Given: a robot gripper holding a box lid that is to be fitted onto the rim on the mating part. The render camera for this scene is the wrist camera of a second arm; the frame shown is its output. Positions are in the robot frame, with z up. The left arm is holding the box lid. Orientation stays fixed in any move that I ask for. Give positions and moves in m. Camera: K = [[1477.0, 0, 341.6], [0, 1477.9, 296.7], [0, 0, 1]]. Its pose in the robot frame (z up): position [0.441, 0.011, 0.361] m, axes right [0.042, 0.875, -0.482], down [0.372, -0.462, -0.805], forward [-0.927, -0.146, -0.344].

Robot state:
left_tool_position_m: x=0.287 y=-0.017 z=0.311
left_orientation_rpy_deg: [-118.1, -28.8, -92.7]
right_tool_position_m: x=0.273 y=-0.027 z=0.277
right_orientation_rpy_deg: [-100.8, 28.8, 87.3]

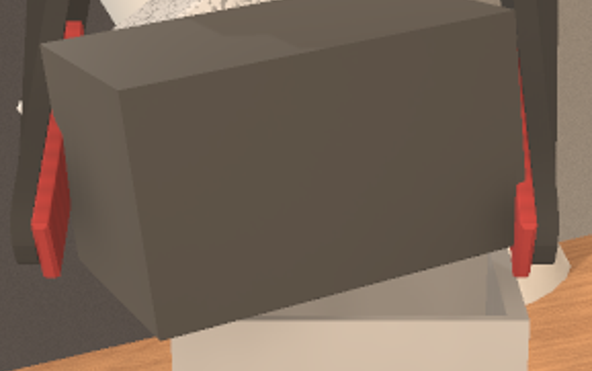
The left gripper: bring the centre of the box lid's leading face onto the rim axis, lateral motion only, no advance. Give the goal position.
x=0.288 y=-0.012 z=0.308
